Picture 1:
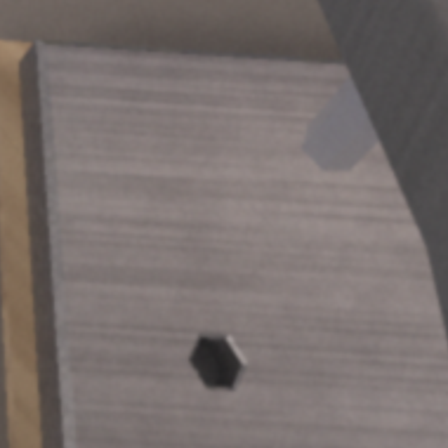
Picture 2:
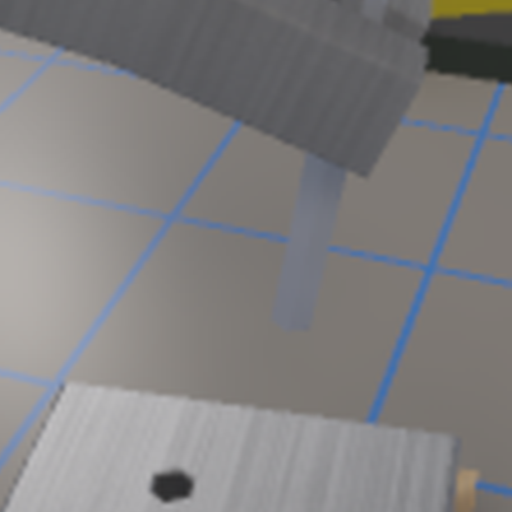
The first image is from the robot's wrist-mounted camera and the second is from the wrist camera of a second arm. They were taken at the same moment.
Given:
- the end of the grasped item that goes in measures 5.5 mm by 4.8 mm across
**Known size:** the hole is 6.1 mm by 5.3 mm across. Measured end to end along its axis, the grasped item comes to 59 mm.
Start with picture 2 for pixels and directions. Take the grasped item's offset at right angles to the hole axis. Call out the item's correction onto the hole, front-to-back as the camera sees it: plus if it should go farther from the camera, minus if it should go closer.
+4.3 mm
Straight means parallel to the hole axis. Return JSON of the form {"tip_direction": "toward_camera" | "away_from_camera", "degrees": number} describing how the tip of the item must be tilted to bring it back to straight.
{"tip_direction": "away_from_camera", "degrees": 2}
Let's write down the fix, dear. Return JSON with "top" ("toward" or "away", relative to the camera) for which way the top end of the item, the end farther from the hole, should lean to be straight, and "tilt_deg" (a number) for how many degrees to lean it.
{"top": "toward", "tilt_deg": 2}
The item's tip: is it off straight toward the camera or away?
Toward, by 2°.
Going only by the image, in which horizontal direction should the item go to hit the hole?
Leftward
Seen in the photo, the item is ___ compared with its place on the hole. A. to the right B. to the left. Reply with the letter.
A
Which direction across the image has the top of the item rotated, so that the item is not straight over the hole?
Right
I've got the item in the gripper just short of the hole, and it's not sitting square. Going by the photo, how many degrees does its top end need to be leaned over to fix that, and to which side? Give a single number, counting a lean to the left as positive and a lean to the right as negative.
10°
